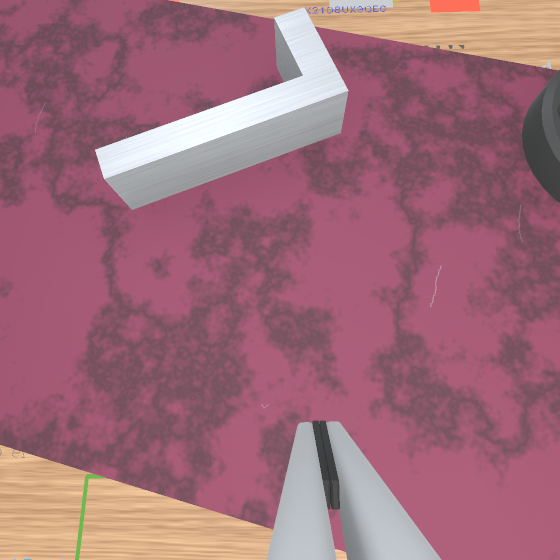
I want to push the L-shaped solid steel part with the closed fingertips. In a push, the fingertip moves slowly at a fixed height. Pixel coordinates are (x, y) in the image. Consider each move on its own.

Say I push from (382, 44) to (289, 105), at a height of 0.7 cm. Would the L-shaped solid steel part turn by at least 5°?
No.

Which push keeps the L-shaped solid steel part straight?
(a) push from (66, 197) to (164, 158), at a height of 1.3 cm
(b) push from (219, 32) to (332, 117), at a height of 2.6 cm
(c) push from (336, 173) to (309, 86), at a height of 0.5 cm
(a)

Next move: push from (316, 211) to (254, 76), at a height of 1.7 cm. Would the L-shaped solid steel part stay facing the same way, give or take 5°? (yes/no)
no

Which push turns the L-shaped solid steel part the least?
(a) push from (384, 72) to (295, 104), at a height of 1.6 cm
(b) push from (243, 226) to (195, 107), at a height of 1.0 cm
(a)

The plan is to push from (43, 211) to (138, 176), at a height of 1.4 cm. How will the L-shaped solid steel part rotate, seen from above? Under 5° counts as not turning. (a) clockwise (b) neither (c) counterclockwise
b

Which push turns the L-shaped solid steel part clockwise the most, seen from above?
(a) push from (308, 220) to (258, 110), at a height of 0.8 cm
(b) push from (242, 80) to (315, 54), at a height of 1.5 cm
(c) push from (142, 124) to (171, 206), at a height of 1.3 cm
(b)
